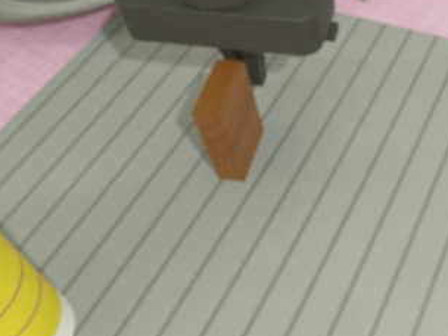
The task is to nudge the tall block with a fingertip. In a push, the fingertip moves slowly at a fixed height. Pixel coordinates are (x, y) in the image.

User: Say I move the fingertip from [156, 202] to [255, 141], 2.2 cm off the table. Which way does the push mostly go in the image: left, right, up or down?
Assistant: right

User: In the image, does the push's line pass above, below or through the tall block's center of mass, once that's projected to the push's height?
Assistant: Below it

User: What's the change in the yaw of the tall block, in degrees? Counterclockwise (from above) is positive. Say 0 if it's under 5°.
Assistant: 33
